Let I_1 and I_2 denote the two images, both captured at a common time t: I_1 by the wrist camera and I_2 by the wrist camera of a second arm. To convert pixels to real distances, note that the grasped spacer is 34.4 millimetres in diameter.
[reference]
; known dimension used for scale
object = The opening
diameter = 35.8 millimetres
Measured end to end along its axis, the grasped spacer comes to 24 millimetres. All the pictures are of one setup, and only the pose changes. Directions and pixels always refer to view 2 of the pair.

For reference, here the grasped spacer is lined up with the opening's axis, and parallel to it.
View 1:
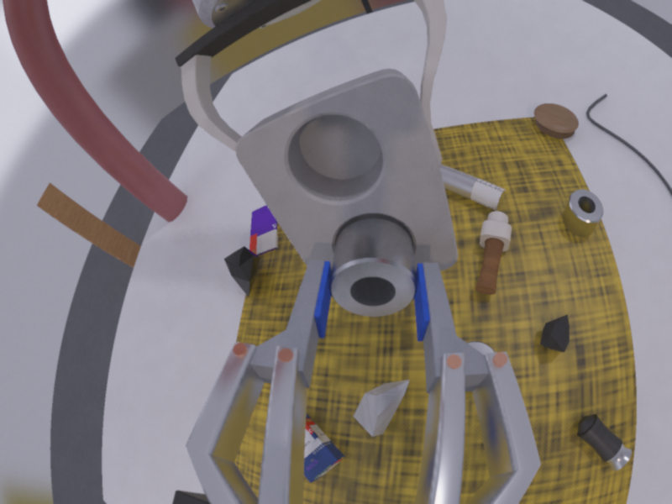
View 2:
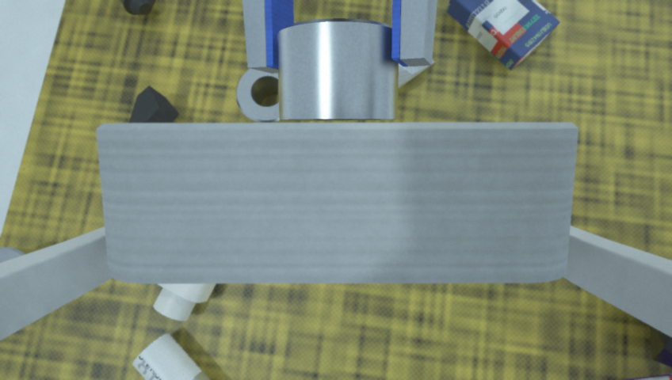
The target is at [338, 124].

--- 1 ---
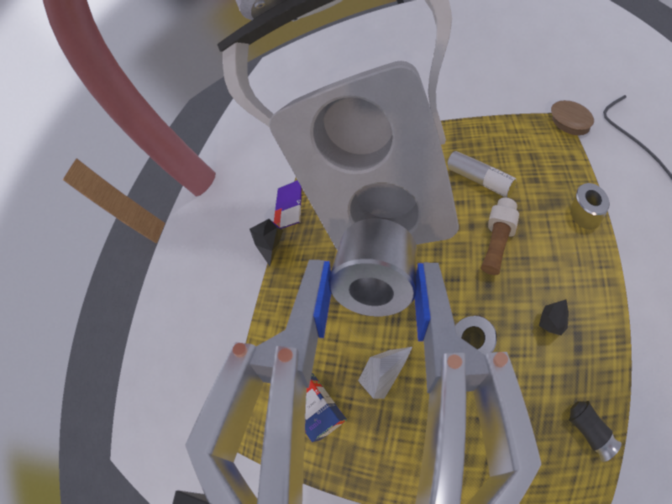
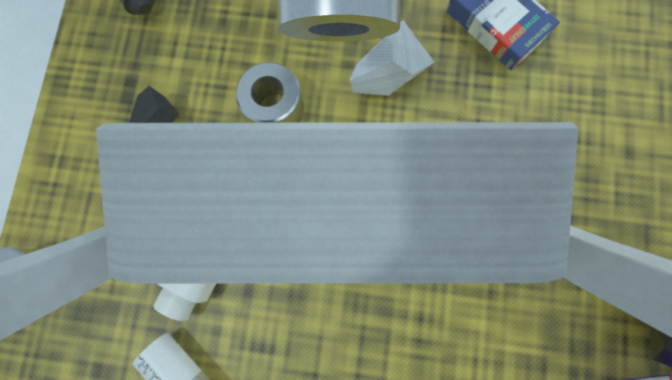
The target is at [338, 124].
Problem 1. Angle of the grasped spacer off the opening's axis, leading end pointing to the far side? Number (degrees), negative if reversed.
0
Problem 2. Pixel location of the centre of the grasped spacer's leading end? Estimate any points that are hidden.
[339, 30]

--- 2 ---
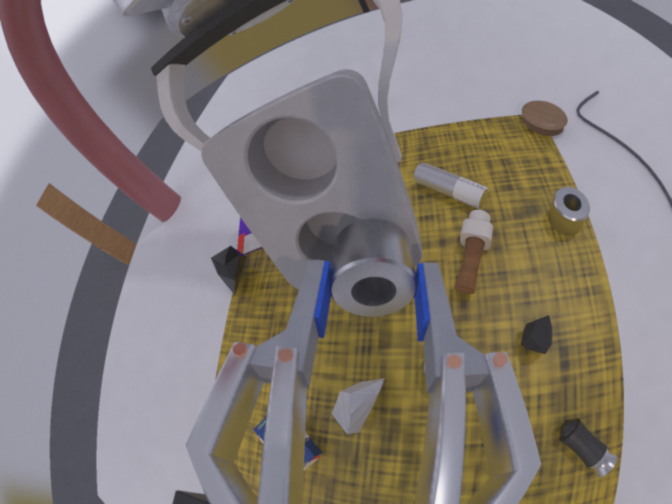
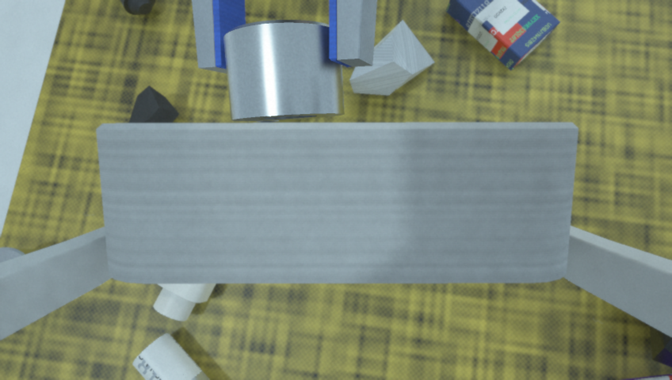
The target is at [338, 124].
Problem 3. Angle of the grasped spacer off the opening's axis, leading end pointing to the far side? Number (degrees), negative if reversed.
-1
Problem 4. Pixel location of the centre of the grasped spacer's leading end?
[288, 117]

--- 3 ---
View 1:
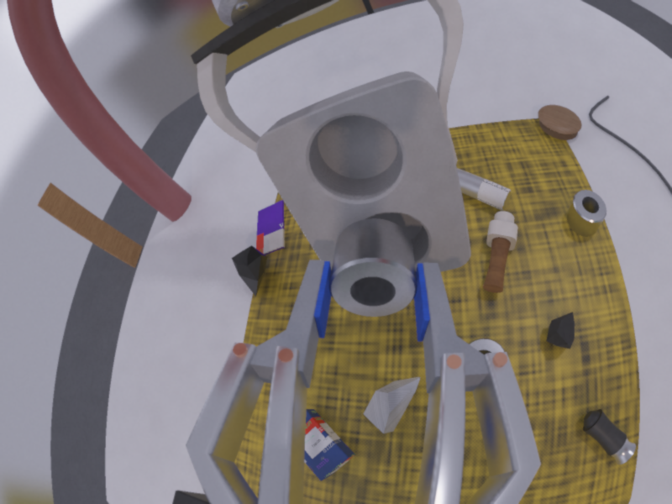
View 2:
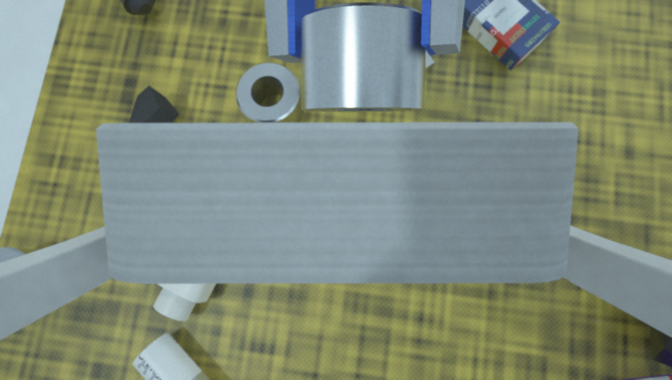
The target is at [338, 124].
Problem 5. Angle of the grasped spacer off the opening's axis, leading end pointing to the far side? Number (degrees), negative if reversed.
0
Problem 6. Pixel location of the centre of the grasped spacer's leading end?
[362, 109]
